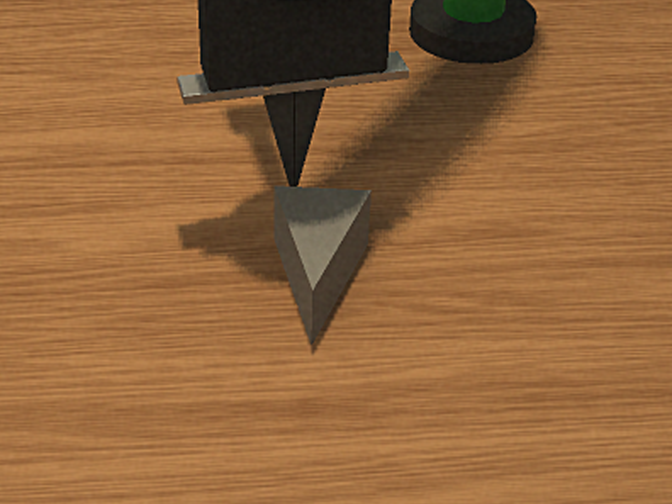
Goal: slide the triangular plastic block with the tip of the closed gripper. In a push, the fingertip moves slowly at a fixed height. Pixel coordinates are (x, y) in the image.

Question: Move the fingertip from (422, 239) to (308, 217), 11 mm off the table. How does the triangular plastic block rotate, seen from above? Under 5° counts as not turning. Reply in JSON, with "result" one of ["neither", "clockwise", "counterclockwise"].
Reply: {"result": "counterclockwise"}
